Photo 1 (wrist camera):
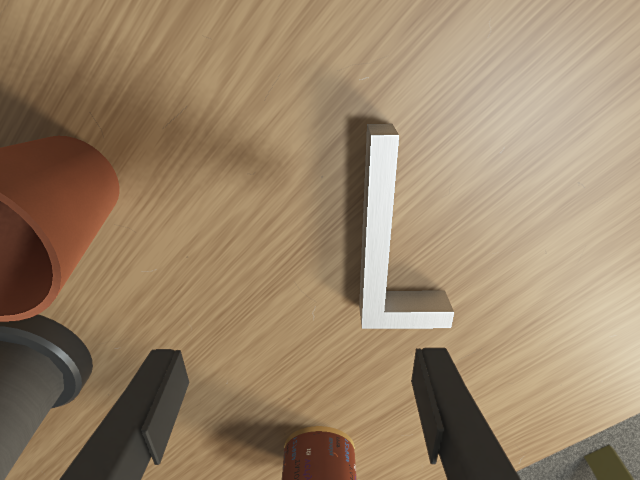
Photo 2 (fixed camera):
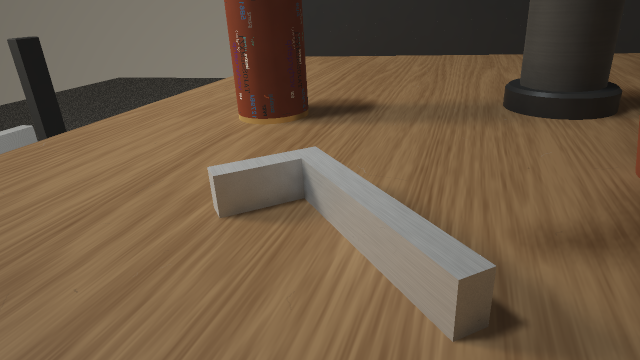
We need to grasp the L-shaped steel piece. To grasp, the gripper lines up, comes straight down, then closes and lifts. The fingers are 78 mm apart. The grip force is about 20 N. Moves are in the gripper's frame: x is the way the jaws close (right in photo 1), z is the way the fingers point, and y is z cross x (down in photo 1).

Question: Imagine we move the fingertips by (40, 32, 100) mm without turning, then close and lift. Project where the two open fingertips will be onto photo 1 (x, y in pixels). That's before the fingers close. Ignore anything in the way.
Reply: (312, 273) and (442, 272)

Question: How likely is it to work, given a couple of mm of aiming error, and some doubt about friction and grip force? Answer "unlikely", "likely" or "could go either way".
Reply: unlikely

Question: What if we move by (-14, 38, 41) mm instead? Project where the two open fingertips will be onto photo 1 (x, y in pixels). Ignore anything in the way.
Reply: (196, 353) and (358, 352)

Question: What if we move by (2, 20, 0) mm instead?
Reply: (200, 404) and (412, 403)

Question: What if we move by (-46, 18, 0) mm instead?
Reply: (71, 401) and (282, 400)

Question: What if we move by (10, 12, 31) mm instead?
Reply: (236, 329) and (420, 328)

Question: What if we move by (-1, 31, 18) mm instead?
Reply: (209, 383) and (393, 382)

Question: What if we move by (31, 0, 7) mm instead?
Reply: (277, 351) and (498, 349)

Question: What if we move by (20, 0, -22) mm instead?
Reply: (228, 424) and (495, 423)
